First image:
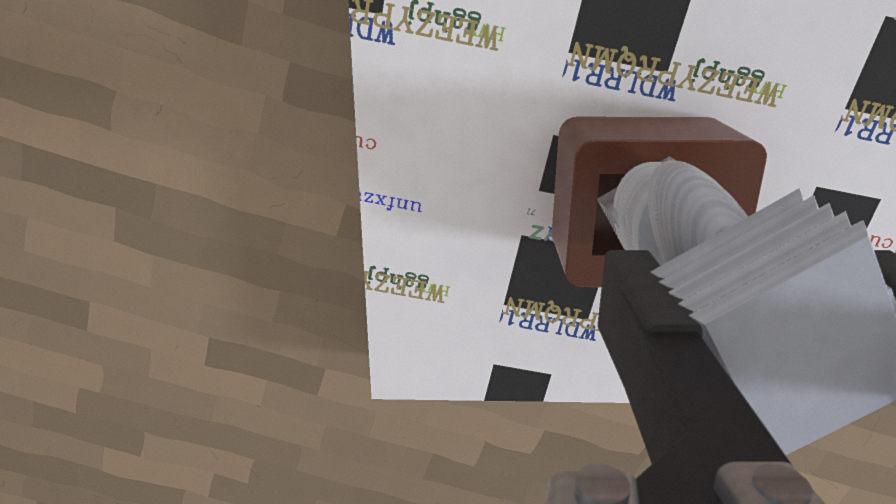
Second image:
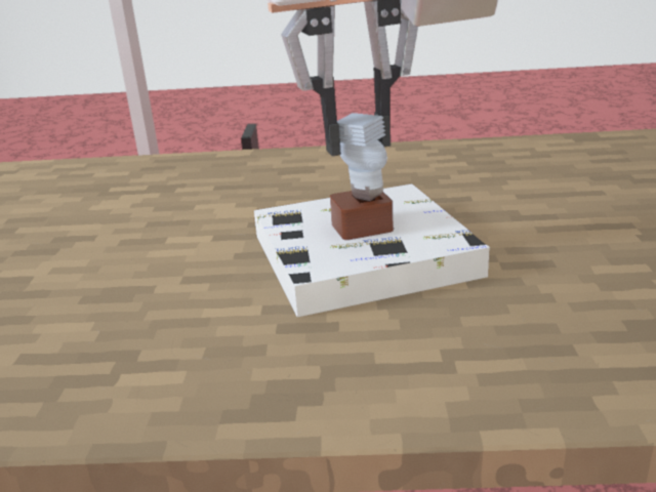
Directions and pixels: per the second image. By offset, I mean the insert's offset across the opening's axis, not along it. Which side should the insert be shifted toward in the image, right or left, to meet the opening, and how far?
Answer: Left, 0.9 mm

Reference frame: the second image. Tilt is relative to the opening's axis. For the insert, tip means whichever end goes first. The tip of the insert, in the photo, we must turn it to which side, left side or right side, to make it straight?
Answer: left

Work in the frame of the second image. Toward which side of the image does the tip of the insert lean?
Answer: Right

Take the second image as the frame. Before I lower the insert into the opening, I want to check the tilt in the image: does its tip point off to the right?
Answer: Yes

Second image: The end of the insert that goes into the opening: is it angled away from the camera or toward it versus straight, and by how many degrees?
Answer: Away from the camera, 2°

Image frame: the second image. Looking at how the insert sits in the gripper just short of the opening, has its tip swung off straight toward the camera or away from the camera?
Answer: Its tip has swung 2° away from the camera.

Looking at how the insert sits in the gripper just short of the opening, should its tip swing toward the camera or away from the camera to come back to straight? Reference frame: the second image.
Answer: Its tip should swing 2° toward the camera.

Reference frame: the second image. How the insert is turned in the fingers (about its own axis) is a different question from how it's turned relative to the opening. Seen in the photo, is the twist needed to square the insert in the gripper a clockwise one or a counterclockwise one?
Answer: It's a clockwise twist.

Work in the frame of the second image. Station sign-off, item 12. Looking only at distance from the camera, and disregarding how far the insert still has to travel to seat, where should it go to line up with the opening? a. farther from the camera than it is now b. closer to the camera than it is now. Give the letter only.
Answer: a

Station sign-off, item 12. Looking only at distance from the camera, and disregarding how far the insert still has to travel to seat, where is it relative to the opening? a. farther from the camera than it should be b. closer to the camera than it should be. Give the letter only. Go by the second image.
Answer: b

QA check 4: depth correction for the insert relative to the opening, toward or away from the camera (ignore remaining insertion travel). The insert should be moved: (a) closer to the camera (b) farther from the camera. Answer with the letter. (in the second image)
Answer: b

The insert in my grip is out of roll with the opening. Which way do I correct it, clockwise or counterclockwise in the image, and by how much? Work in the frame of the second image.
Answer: Clockwise, by 32°.

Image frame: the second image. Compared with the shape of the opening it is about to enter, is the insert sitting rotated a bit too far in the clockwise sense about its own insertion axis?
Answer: No
